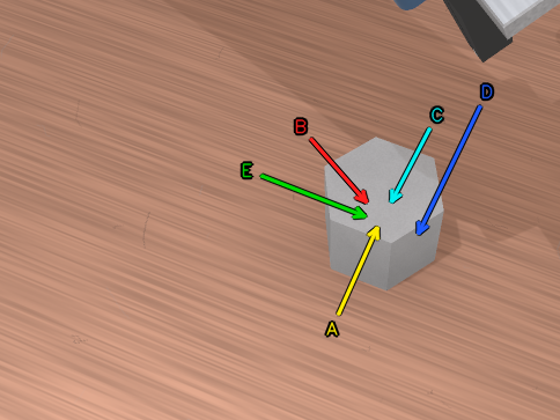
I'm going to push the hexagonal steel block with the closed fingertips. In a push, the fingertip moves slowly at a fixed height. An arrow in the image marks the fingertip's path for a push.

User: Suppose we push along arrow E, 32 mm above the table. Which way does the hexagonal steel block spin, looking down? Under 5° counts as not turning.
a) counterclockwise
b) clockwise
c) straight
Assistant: a
